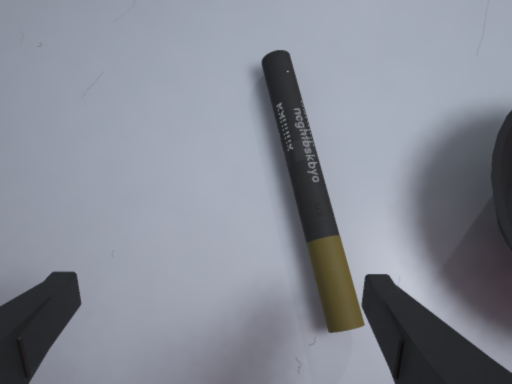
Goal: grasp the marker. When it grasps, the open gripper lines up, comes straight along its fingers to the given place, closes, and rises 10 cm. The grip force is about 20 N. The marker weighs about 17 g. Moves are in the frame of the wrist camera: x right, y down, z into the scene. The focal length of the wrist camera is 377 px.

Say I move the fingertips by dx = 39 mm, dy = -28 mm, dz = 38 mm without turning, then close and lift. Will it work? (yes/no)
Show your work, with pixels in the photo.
Open fingertips: [207, 205] and [426, 207]
Their height above the table: 20 mm
Way in: clear.
Between the pads: nothing. They close 2 mm short of it.
Answer: no

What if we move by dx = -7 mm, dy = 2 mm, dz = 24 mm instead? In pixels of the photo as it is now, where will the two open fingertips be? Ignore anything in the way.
[91, 277] and [330, 279]

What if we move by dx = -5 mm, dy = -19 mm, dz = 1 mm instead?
[65, 234] and [346, 237]

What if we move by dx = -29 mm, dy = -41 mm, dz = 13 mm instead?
[20, 171] and [278, 174]

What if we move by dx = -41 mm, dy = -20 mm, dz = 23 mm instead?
[6, 225] and [247, 227]

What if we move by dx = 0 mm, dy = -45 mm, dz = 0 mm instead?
[79, 157] and [362, 161]

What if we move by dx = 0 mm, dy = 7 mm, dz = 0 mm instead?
[78, 307] and [361, 309]

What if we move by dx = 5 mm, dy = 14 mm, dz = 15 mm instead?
[112, 315] and [365, 317]

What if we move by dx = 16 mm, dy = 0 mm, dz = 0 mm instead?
[127, 288] and [409, 290]
